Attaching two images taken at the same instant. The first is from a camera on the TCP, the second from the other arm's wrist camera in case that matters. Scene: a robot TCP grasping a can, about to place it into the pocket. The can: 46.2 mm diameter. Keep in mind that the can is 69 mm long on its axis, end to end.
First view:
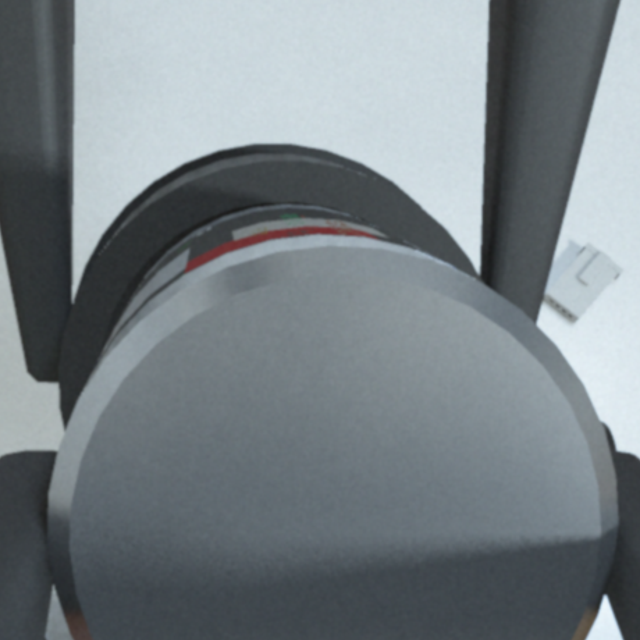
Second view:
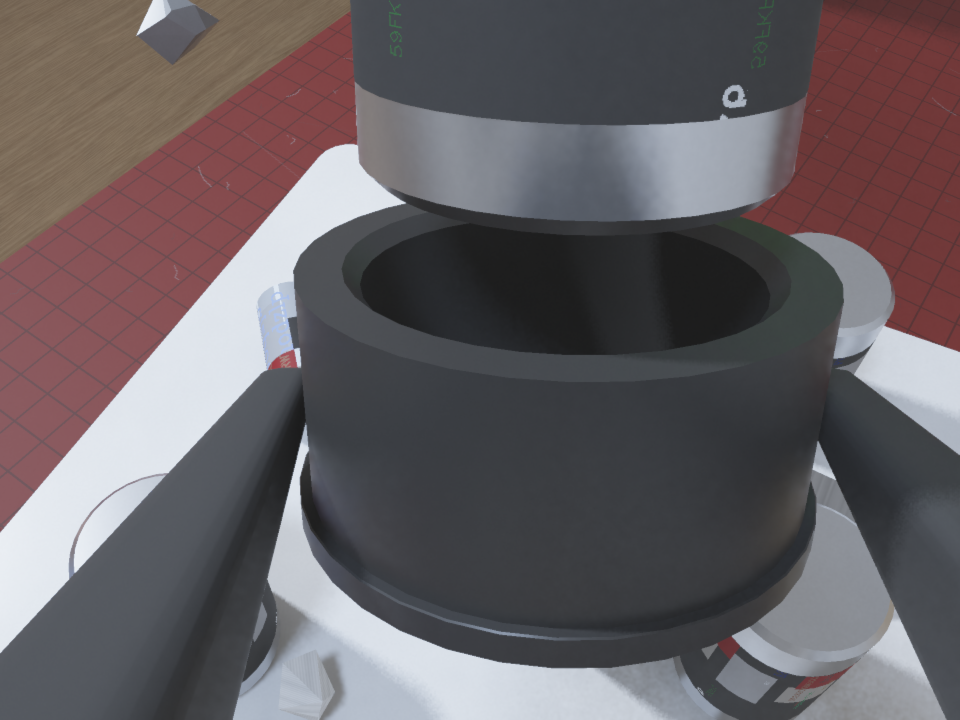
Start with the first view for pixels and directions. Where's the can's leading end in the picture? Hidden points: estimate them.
(287, 382)
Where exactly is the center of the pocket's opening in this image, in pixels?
(282, 388)
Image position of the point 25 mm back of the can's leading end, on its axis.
(299, 423)
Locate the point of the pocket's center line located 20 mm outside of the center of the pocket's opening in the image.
(291, 421)
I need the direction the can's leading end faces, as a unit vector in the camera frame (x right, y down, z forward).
[-0.02, -0.21, 0.98]
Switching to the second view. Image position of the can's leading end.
(571, 170)
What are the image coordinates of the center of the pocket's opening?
(562, 261)
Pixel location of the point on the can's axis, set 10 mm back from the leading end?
(576, 76)
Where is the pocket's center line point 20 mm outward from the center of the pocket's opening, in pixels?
(570, 87)
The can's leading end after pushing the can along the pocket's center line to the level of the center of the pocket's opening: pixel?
(566, 270)
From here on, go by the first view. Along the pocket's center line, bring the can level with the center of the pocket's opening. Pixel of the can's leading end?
(282, 365)
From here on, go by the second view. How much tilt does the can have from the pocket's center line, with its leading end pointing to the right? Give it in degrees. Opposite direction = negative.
-1
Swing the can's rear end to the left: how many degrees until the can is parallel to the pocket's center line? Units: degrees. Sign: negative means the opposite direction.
1
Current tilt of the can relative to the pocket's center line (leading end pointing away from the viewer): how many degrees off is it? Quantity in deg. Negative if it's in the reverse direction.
1
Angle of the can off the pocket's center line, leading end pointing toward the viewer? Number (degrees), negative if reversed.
-1
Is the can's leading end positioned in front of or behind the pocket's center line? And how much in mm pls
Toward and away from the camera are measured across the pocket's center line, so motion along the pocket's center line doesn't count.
3.3 mm in front
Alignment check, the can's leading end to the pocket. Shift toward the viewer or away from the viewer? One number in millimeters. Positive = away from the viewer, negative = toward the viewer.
3.3
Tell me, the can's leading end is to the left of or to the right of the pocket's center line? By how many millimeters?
0.5 mm right
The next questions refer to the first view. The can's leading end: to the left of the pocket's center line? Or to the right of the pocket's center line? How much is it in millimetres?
0.1 mm left
